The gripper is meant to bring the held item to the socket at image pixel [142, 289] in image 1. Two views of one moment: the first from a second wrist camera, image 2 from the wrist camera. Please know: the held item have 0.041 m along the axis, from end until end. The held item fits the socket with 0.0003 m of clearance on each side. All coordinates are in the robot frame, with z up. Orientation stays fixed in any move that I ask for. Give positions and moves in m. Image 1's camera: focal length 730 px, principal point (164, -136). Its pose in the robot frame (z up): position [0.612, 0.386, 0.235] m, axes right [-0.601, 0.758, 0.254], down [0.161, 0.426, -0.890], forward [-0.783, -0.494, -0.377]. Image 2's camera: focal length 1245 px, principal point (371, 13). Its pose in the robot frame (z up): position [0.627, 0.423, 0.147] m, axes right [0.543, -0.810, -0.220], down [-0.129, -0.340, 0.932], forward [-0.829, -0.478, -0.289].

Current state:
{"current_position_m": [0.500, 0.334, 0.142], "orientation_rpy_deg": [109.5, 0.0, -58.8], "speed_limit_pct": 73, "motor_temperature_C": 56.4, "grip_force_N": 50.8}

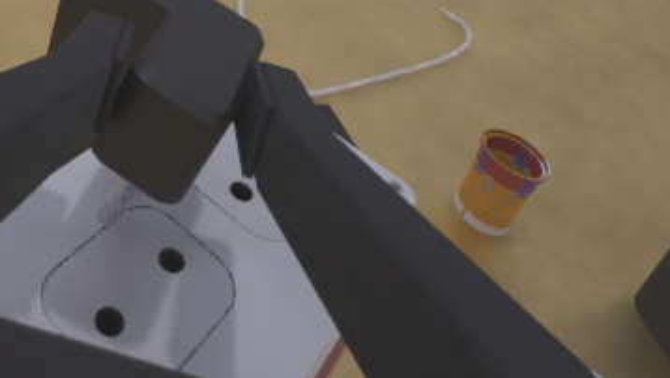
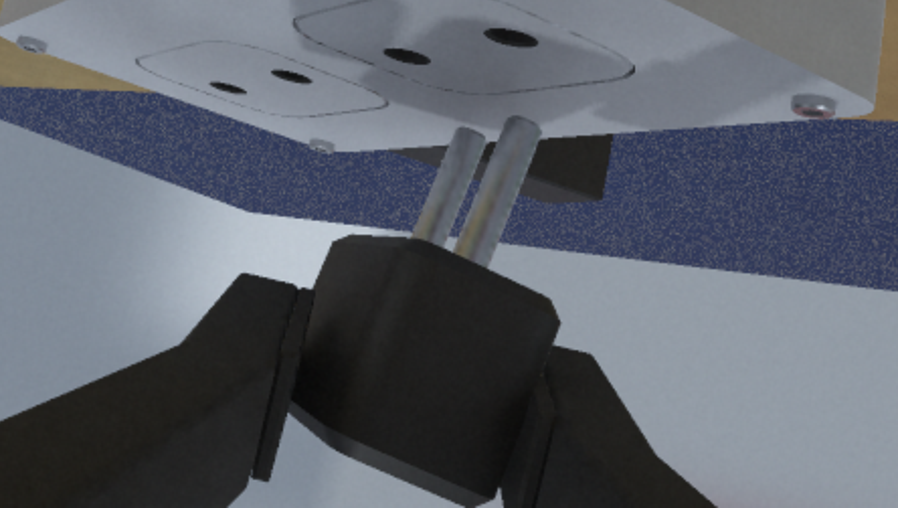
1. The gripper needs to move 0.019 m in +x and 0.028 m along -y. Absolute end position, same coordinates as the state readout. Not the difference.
[0.519, 0.306, 0.142]

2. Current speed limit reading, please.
73%

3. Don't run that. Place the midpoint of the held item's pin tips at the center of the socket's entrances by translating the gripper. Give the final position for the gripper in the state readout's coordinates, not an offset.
[0.512, 0.351, 0.139]
